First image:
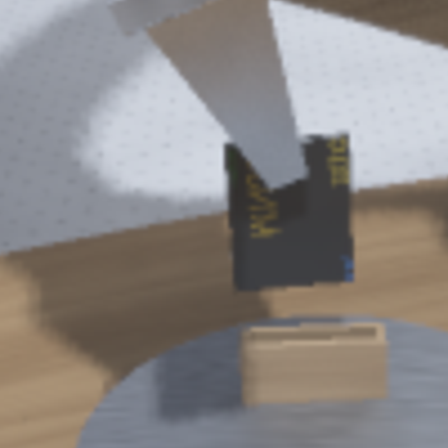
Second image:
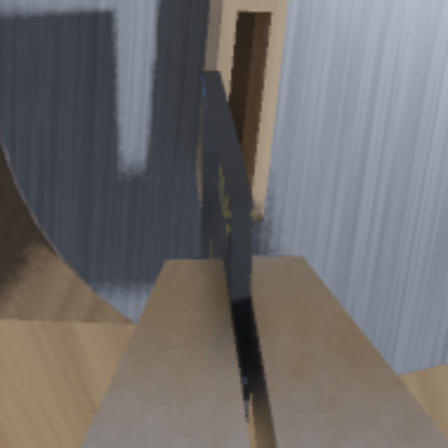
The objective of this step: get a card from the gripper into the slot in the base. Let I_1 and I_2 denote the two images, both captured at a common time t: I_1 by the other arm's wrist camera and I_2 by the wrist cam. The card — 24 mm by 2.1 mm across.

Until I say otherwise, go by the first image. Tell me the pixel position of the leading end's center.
(294, 285)

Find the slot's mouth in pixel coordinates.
(312, 334)

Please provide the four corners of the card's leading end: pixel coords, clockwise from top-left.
(234, 288), (352, 277), (353, 282), (235, 293)

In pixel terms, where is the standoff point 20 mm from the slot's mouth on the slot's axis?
(308, 247)

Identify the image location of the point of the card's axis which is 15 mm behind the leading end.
(290, 218)

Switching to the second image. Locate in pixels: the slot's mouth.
(244, 113)

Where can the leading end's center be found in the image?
(210, 167)

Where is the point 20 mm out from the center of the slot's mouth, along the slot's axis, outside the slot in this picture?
(264, 185)

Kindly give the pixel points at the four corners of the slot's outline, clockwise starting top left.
(237, 10), (272, 12), (250, 208), (218, 207)

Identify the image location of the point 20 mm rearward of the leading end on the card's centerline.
(226, 251)

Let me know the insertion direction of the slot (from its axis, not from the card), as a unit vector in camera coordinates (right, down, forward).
[-0.01, -0.41, 0.91]

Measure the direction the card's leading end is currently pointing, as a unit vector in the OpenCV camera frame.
[-0.01, -0.41, 0.91]

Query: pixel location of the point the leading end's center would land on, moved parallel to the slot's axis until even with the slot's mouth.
(204, 135)

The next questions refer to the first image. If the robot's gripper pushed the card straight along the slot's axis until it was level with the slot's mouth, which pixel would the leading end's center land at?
(296, 324)

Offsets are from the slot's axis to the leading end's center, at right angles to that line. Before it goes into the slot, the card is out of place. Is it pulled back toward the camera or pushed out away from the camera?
Pushed out

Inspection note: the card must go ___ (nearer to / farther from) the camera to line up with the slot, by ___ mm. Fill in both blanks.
Nearer to, 4.6 mm

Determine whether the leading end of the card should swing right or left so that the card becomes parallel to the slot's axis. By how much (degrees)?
0.0°

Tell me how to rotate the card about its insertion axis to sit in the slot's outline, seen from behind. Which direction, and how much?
Clockwise, 4.7 degrees

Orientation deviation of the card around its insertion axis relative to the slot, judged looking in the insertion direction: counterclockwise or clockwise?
counterclockwise

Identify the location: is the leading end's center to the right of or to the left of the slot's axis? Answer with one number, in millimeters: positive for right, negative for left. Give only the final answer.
-3.2

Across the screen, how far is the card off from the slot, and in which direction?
3.2 mm to the left

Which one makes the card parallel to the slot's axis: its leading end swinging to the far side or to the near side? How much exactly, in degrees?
0.0°

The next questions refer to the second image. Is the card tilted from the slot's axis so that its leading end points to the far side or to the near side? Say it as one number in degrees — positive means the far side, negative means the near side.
0.0
